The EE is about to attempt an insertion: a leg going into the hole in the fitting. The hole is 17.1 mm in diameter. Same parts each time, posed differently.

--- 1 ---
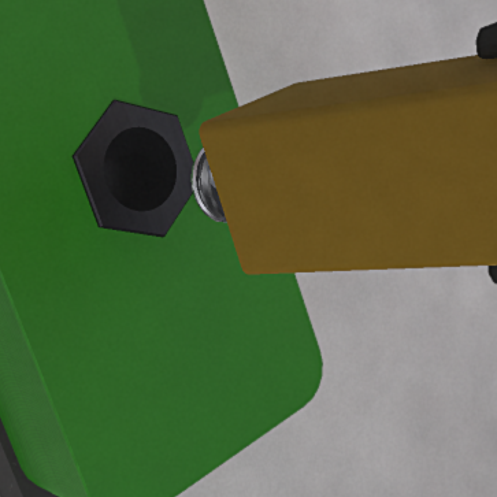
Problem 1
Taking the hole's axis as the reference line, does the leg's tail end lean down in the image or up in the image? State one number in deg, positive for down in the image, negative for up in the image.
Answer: +1

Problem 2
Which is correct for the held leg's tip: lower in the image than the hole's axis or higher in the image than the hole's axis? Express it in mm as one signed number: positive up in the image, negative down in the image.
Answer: -4.4

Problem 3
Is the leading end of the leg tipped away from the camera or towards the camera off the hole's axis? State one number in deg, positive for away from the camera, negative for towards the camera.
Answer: -5

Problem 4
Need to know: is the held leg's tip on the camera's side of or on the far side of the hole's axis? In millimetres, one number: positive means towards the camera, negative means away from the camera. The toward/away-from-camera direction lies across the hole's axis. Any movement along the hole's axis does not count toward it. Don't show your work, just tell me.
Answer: -4.7

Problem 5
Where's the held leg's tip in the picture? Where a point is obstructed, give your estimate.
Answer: (221, 180)

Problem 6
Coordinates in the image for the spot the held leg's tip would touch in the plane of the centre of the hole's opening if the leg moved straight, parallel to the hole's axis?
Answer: (163, 187)

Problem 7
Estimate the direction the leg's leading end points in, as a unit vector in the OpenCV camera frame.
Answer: [-0.65, 0.04, 0.76]

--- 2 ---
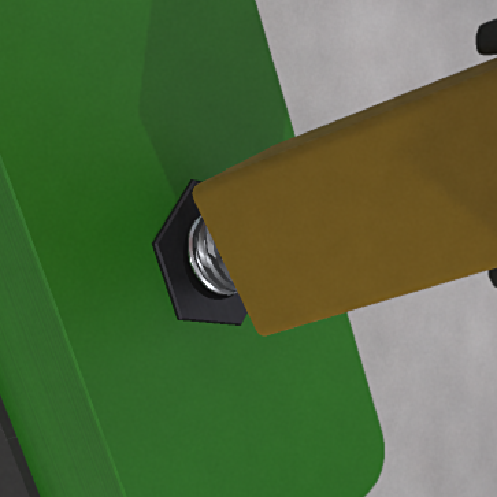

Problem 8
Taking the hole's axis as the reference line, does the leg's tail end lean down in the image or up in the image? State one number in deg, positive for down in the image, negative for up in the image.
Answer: -13

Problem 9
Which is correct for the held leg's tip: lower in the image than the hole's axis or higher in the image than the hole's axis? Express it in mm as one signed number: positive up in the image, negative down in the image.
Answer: 0.0

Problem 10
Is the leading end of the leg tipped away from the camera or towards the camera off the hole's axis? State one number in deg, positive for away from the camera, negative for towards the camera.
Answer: -2

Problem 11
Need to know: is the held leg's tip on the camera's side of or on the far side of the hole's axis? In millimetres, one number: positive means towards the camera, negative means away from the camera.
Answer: +2.6

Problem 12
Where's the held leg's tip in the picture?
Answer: (218, 253)

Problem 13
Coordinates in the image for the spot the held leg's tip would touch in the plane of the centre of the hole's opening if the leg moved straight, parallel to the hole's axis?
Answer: (208, 253)

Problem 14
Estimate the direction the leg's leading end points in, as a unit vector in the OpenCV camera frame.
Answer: [-0.66, 0.27, 0.70]

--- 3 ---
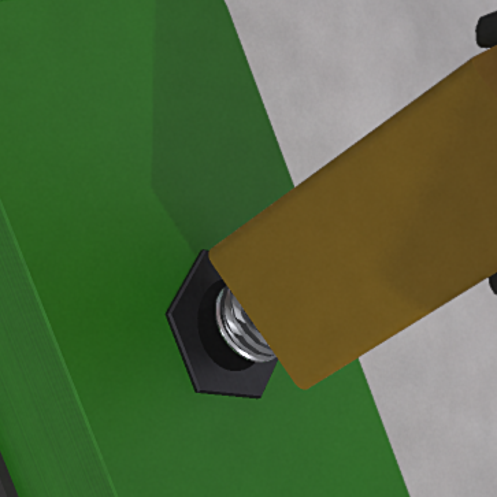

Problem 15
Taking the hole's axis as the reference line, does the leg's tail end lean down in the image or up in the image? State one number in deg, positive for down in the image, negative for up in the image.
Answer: -18

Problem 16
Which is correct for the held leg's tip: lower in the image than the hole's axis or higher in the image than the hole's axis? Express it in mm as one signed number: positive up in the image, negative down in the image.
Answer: -0.2

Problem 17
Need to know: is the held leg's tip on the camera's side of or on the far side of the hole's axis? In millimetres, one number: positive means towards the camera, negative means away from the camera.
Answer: +0.1

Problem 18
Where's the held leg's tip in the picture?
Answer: (248, 322)

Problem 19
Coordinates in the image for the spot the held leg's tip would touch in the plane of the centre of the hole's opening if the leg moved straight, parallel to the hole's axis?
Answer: (233, 325)

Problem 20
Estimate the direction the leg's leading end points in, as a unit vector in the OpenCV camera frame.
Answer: [-0.57, 0.49, 0.66]

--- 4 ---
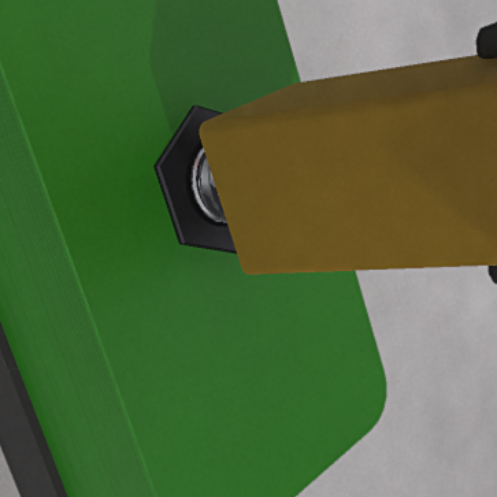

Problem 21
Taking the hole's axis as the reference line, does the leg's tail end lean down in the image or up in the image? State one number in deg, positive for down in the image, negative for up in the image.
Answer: 0

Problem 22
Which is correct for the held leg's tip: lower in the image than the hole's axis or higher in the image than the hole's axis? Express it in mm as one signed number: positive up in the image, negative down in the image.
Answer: 0.0

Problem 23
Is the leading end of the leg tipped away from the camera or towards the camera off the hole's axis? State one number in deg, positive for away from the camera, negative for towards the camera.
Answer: 0

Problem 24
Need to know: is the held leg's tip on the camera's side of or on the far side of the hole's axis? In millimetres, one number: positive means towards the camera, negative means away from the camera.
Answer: 0.0

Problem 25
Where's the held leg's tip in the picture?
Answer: (221, 180)

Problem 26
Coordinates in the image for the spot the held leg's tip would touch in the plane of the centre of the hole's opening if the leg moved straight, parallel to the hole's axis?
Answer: (221, 180)

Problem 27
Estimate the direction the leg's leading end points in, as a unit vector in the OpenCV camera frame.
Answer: [-0.65, 0.04, 0.76]

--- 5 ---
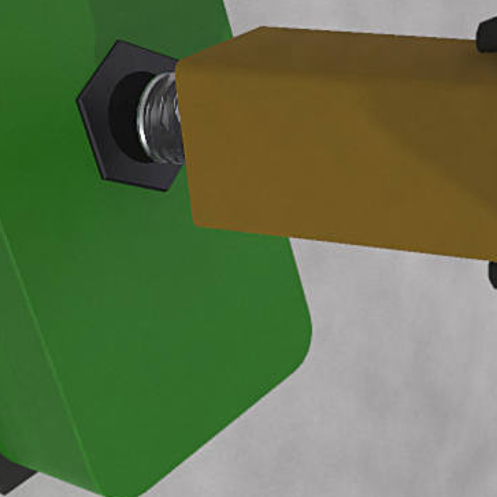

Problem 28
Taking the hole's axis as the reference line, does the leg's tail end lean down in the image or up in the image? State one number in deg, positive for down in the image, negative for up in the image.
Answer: +10

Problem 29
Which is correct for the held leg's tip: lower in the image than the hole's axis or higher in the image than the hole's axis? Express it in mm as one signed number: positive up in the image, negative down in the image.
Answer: -0.4

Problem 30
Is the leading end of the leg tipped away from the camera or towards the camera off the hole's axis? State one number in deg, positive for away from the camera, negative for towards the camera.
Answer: -11

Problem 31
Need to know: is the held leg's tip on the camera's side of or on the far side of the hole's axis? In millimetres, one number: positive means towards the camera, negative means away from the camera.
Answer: +5.0

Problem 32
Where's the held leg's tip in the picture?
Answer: (163, 117)

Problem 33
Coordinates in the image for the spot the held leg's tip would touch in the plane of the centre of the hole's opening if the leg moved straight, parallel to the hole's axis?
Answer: (124, 122)

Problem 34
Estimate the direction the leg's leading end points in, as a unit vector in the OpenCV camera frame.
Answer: [-0.83, -0.13, 0.55]

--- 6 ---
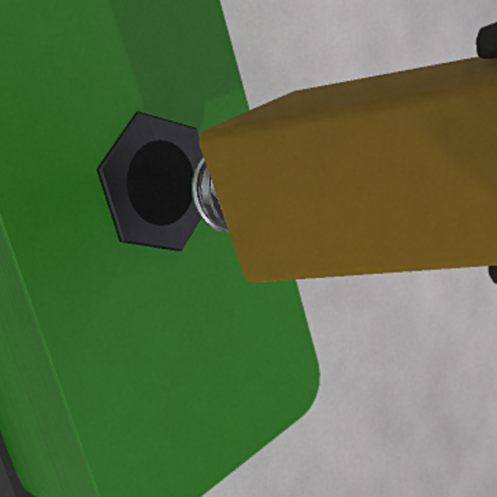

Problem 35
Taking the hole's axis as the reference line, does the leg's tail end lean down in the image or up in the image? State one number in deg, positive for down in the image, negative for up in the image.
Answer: -4

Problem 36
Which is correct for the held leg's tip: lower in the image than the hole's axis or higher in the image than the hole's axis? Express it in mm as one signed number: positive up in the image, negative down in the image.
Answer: -1.8

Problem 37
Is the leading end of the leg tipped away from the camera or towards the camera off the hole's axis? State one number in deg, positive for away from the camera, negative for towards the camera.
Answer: 0

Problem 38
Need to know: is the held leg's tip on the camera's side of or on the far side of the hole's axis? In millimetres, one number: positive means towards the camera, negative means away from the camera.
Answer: -1.4

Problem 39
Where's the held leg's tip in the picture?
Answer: (222, 190)

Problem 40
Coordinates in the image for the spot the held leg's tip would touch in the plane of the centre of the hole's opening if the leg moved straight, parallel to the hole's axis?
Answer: (167, 191)

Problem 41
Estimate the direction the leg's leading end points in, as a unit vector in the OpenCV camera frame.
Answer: [-0.65, 0.07, 0.76]

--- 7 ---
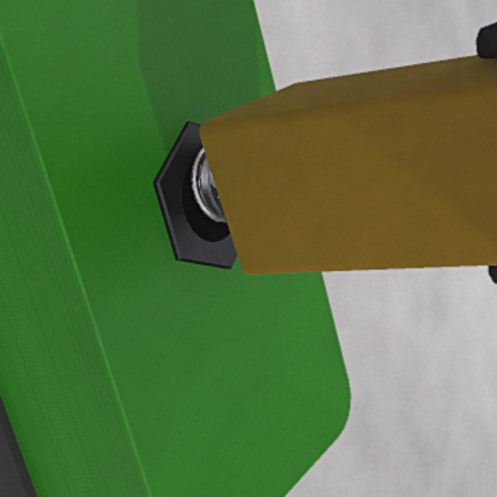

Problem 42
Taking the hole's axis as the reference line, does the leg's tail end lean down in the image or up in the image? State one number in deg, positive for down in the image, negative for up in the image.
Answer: -1

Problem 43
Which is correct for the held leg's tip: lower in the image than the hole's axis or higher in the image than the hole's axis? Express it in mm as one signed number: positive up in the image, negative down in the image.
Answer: +2.8

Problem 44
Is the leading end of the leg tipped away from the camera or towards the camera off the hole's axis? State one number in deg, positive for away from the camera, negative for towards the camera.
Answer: +9

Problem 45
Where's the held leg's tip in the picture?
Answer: (221, 180)

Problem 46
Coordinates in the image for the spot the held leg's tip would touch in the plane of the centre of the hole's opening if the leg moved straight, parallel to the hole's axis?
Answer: (211, 181)

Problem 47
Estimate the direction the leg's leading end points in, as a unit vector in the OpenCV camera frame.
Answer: [-0.65, 0.04, 0.76]
